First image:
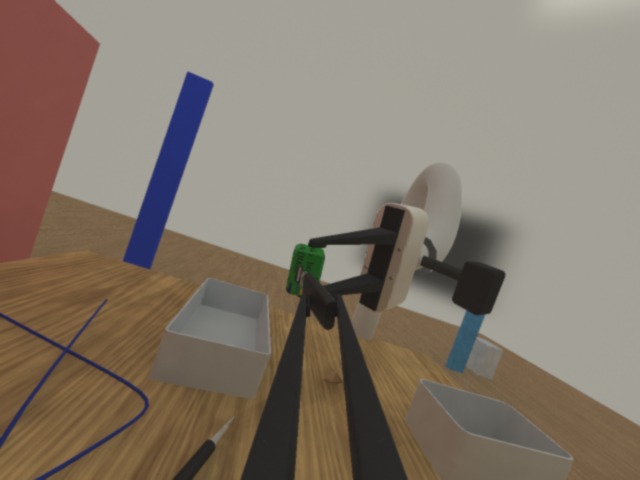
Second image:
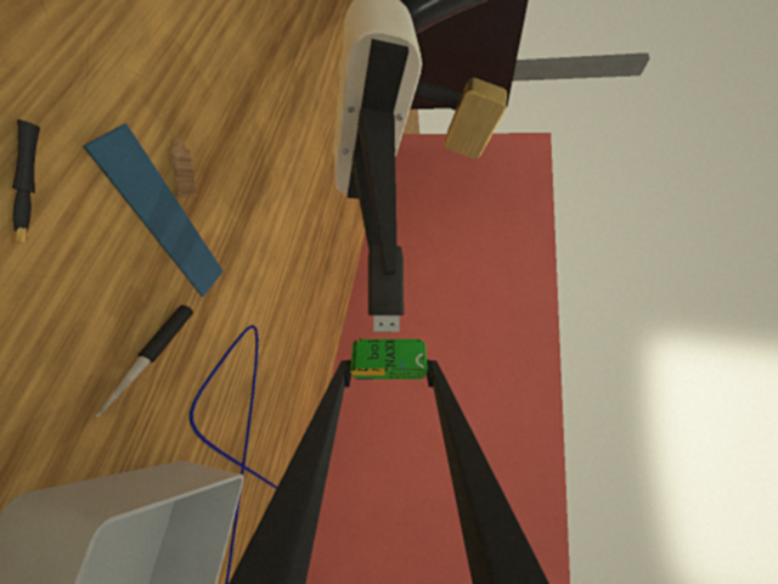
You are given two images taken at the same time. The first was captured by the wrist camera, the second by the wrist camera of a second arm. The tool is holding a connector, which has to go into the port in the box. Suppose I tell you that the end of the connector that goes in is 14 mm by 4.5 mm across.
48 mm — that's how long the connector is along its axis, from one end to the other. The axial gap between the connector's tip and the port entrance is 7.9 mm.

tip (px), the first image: (303, 280)
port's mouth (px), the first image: (298, 274)
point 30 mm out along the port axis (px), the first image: (296, 290)
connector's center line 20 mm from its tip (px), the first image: (312, 292)
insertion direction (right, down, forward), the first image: [-0.02, -0.22, 0.97]
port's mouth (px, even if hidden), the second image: (387, 347)
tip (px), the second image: (386, 331)
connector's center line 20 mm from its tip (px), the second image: (385, 295)
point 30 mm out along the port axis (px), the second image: (387, 299)
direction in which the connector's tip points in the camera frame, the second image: [0.01, 0.99, -0.10]
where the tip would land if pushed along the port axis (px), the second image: (386, 345)
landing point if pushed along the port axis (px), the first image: (303, 276)

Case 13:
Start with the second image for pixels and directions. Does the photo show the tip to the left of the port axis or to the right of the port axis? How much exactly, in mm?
left, 0.6 mm

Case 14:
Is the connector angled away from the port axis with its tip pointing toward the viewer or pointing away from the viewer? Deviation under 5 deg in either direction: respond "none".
away

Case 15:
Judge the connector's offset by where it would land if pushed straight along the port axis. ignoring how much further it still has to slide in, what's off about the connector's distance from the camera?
it's too close

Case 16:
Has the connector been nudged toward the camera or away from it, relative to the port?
Toward it

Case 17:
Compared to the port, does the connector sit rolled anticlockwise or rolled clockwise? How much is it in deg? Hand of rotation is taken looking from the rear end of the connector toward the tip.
anticlockwise, 8 deg

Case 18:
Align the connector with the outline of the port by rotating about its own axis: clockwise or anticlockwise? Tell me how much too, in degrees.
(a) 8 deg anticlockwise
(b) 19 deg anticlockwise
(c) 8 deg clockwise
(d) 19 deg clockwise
c

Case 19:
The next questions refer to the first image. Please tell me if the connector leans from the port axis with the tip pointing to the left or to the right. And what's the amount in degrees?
left, 22 deg

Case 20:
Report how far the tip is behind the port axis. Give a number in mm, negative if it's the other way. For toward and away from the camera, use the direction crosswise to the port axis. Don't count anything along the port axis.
0.8
